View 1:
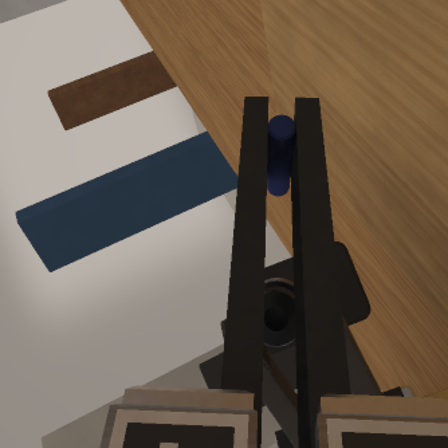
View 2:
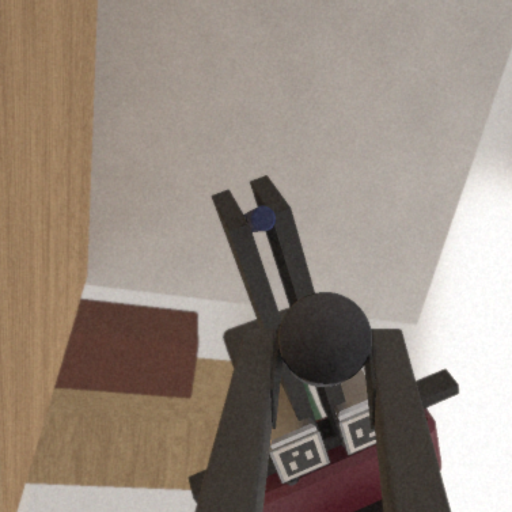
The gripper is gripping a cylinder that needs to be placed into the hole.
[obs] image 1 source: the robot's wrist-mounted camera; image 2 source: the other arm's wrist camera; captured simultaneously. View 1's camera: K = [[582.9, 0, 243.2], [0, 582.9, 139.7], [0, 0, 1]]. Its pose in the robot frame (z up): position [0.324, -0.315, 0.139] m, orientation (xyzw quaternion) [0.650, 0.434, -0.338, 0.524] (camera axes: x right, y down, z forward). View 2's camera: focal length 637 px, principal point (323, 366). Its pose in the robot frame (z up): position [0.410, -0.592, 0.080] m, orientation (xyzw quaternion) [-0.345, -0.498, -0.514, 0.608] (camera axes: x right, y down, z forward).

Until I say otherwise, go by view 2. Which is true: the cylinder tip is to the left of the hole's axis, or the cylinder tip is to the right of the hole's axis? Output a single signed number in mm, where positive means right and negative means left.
-13
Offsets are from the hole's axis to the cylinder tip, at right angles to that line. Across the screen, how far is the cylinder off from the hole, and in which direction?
13 mm to the left
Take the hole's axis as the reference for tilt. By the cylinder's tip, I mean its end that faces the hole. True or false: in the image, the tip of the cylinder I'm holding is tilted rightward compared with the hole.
True
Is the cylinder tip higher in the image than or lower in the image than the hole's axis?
Higher
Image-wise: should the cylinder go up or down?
Down
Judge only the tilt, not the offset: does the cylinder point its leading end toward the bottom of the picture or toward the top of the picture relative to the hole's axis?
Down
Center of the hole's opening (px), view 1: (275, 318)
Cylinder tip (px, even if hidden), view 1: (278, 186)
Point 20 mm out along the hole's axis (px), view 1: (273, 330)
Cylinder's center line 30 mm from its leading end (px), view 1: (281, 134)
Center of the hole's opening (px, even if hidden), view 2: (319, 349)
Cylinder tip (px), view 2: (263, 218)
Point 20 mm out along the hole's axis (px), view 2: (316, 355)
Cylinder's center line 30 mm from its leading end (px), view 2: (252, 221)
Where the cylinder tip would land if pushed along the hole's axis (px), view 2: (262, 210)
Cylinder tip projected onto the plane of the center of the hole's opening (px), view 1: (278, 188)
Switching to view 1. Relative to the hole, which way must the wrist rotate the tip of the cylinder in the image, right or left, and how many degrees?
Right, 3 degrees
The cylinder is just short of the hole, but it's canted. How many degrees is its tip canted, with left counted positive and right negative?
+3°
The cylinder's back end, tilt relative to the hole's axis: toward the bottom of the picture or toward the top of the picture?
Up
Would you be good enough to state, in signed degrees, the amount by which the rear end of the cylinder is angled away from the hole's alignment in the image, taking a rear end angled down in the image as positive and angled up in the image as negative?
-16°
